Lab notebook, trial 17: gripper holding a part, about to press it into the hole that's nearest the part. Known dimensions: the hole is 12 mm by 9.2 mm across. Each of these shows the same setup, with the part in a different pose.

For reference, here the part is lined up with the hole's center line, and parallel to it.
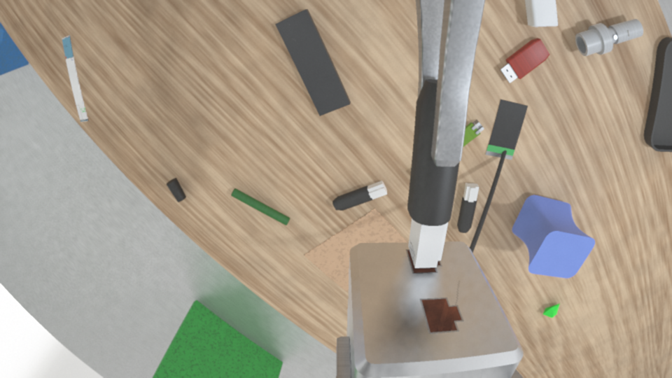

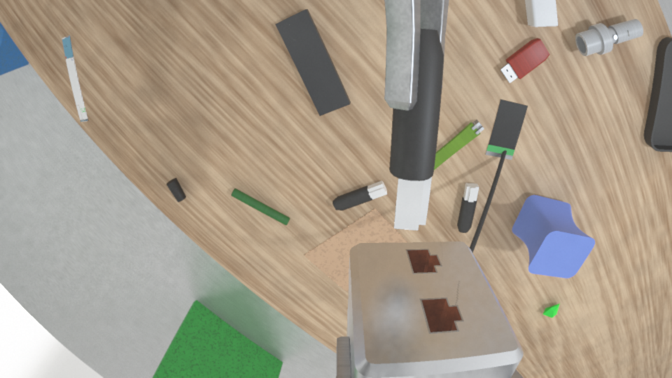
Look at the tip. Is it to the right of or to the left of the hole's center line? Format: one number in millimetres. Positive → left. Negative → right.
+6

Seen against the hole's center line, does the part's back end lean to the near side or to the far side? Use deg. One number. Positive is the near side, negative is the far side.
0.0

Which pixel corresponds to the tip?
(406, 219)

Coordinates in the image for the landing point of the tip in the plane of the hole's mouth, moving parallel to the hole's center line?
(401, 259)

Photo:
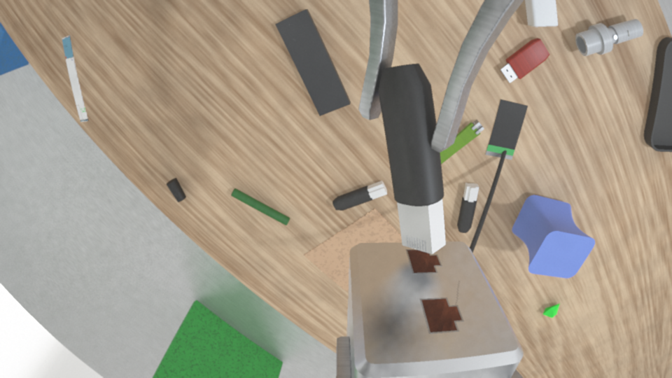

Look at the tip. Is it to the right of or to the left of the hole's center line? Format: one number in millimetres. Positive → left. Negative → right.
0

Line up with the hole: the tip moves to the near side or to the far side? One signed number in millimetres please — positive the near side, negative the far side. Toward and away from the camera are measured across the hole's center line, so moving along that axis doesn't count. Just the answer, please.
0

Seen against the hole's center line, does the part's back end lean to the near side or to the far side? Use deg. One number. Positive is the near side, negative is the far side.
-5.3

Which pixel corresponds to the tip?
(423, 245)

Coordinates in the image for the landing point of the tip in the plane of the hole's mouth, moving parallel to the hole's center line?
(421, 261)

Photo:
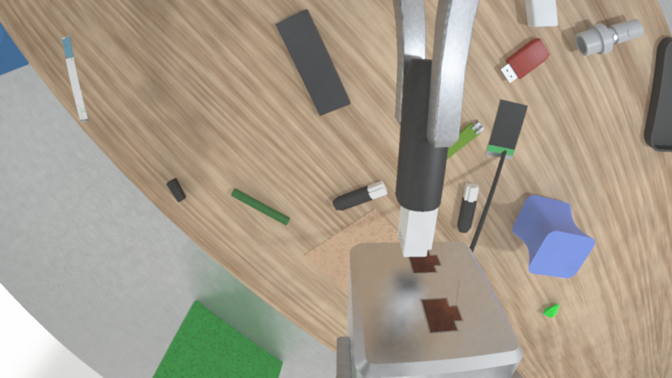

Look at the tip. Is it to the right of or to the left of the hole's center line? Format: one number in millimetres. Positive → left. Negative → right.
+4

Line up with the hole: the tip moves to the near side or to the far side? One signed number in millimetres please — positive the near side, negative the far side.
-3

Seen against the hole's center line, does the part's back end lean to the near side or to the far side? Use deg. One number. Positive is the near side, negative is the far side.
+0.4

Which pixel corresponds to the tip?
(411, 245)

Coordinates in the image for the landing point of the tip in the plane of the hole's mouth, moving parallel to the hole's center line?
(408, 264)

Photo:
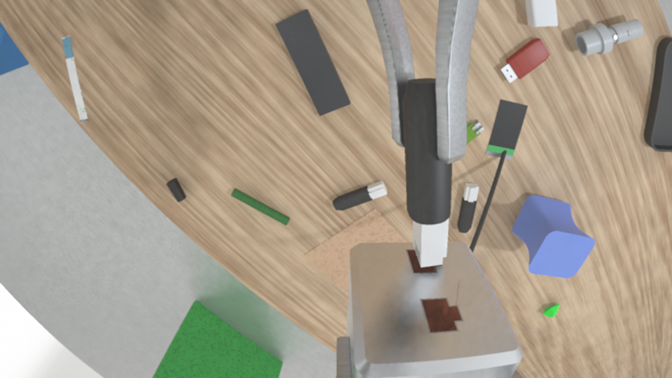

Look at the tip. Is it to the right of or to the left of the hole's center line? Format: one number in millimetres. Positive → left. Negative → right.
-2

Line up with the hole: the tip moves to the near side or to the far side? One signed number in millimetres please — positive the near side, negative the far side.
+1

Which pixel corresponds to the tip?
(427, 255)

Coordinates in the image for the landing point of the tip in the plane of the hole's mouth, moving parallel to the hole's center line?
(426, 260)

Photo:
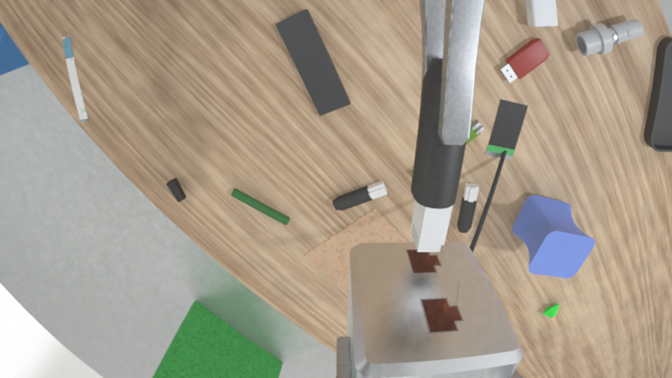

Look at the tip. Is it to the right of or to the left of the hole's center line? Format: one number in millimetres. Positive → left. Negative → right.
0

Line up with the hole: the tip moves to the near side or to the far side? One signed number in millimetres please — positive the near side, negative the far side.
0

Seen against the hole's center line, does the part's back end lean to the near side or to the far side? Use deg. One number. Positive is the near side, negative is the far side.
+1.8

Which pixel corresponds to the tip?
(424, 240)

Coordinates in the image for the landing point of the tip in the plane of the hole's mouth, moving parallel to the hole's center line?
(421, 260)

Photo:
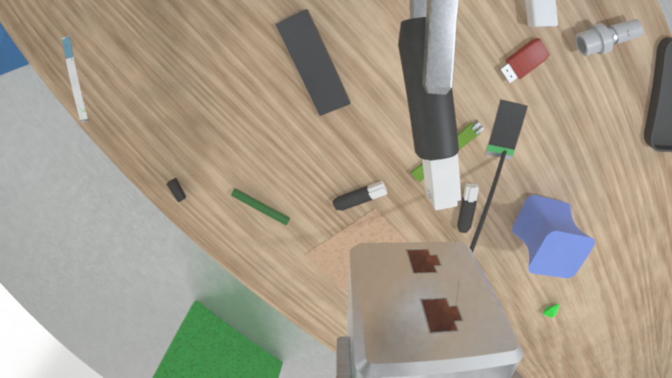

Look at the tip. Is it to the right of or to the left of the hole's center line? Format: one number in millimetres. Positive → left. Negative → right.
-3

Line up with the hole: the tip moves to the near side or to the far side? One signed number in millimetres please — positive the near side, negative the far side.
+6

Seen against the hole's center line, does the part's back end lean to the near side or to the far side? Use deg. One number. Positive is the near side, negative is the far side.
-0.2

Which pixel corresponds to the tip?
(441, 200)

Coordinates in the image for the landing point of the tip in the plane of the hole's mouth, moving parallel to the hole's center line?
(432, 251)

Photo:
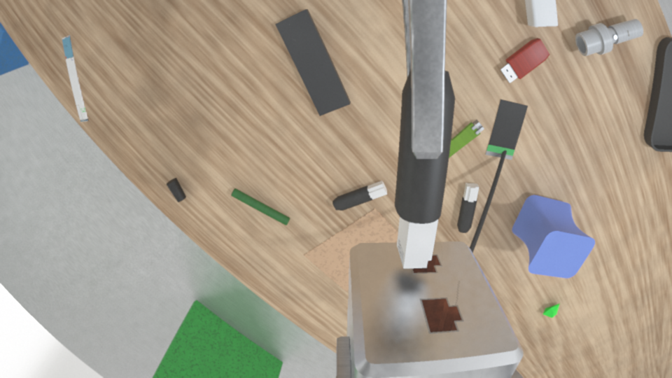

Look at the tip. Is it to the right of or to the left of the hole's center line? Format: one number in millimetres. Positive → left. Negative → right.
+3

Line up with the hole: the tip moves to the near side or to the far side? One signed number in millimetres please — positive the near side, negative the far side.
-5

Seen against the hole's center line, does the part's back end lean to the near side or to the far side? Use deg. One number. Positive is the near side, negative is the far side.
0.0

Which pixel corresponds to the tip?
(410, 256)

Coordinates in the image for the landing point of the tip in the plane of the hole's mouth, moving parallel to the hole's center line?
(409, 269)
